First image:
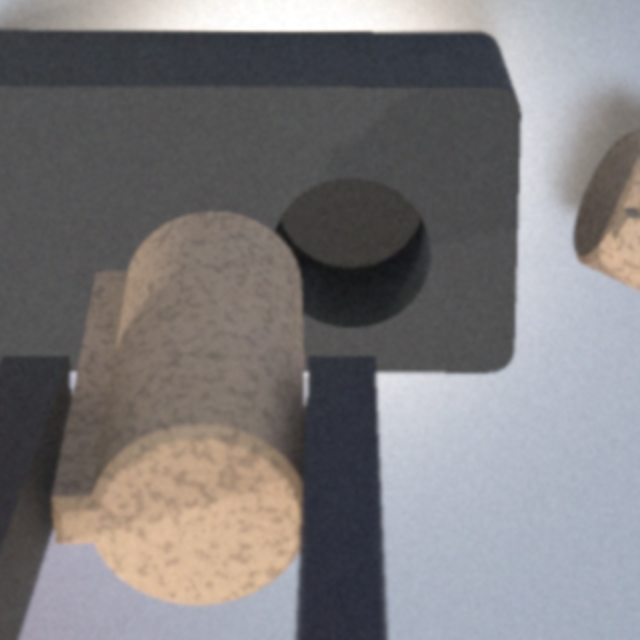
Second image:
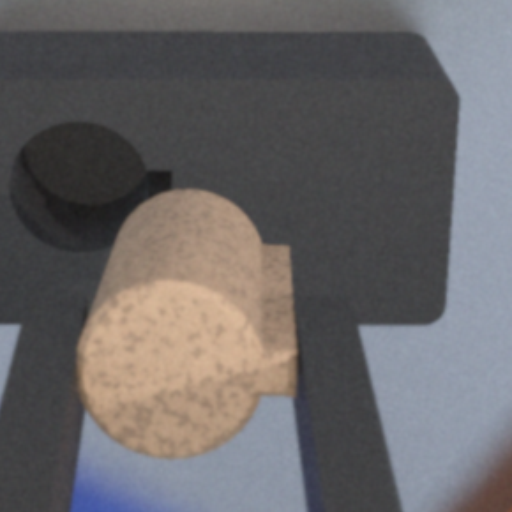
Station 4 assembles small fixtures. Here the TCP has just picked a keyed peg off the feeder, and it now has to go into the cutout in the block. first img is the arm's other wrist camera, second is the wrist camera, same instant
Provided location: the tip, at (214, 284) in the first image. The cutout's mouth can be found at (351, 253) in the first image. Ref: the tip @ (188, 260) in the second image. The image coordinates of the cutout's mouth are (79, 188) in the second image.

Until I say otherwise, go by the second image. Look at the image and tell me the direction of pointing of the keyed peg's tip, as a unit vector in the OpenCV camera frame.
[0.04, -0.20, 0.98]
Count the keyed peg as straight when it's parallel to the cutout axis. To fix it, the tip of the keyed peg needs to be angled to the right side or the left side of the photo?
It needs to be angled to the left side.
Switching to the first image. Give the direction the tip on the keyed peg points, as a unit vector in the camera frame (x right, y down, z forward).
[-0.04, -0.33, 0.94]
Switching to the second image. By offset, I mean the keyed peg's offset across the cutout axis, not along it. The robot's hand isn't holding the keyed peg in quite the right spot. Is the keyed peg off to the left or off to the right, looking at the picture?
It's off to the right.
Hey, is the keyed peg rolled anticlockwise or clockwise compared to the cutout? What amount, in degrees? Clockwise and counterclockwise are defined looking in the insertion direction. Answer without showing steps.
0 deg
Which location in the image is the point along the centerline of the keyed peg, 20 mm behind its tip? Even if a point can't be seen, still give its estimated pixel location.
(179, 317)
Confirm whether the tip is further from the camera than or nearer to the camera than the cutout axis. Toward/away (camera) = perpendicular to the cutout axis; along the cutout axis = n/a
further
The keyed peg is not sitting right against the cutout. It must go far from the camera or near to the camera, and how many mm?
Near to the camera, by 1.5 mm.
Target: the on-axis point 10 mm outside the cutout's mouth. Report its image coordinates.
(72, 218)
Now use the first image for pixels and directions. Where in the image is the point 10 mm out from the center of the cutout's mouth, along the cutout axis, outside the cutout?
(351, 292)
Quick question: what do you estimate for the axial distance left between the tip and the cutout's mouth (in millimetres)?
15.3
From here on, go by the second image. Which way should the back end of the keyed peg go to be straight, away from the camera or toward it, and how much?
Away from the camera, 7 degrees.
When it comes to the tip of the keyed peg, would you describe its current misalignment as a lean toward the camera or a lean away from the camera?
Away
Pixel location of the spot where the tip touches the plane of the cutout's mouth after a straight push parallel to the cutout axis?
(189, 211)
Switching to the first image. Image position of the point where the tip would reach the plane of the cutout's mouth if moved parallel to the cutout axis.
(225, 226)
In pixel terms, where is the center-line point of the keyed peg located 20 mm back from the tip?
(206, 403)
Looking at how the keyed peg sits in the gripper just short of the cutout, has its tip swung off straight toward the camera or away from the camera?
Its tip has swung 7° toward the camera.
